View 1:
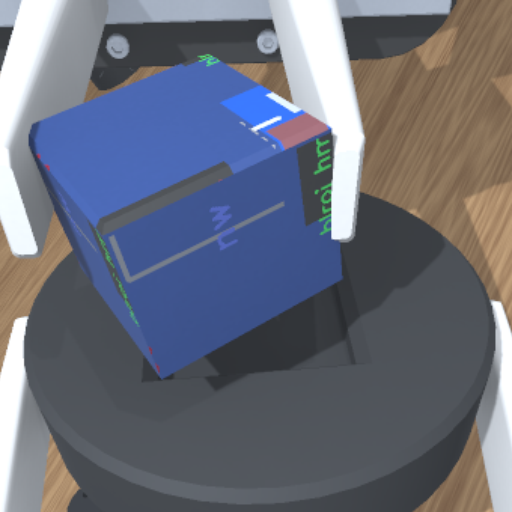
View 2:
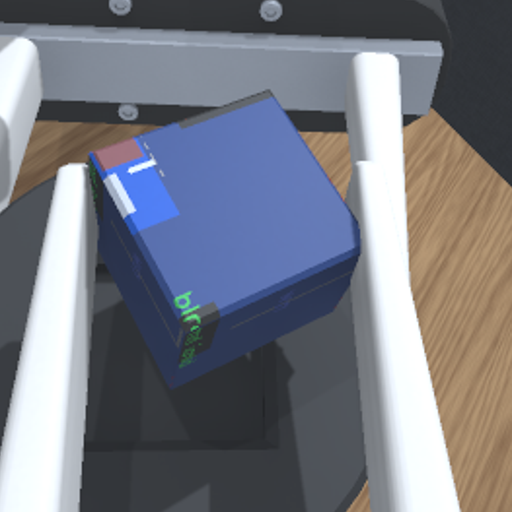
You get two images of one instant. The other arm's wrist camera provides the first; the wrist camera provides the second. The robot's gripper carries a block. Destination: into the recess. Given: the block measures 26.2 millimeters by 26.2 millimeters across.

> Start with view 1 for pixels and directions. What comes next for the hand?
Swing the block's back end 6° right, pivoting on its leading end. Turn it 28° clockwise, as seen from its back end. Move the block 6.1 mm right and 6.9 mm to the far side. Then guide it straight in.
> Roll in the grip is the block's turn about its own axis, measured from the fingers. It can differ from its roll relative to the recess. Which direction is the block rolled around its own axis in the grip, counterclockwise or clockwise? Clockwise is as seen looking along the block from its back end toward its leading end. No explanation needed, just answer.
Counterclockwise
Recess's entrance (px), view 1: (250, 297)
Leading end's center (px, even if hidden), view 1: (206, 277)
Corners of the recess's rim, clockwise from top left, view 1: (162, 249), (327, 237), (357, 355), (155, 371)
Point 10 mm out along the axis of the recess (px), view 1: (247, 244)
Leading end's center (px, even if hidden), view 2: (210, 273)
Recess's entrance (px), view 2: (170, 343)
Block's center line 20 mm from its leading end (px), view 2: (229, 205)
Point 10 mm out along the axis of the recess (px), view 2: (168, 320)
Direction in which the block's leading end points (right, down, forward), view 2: [-0.16, 0.49, 0.85]
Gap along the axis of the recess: 10.2 mm
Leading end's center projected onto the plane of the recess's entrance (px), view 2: (209, 300)
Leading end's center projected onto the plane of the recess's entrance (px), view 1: (213, 331)
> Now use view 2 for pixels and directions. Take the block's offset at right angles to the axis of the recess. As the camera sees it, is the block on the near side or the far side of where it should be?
the far side
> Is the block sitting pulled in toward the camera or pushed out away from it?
Pushed out away from the camera, 6.9 mm.
